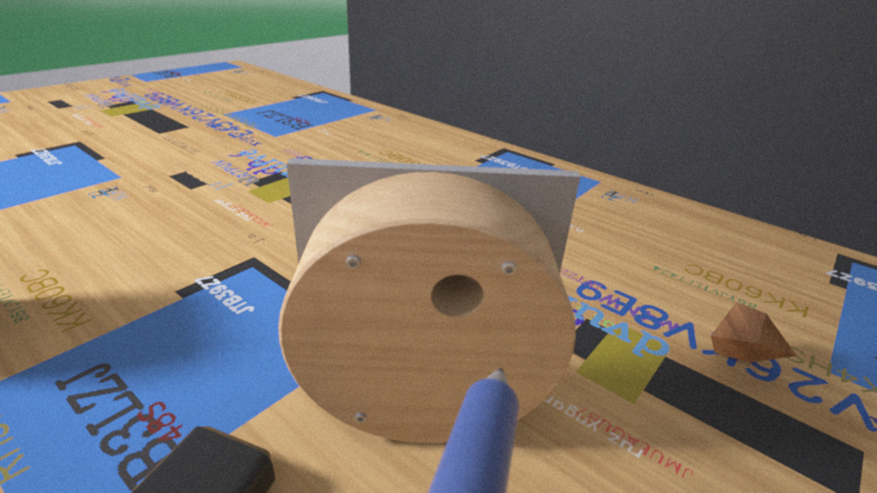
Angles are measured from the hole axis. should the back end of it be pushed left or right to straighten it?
right
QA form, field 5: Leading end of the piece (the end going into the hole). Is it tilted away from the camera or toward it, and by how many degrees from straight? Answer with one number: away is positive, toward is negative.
24°
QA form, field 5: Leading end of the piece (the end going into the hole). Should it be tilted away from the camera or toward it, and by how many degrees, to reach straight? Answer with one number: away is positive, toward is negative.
-24°
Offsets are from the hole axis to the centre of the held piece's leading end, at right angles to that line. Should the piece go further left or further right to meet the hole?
left
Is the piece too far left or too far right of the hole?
right
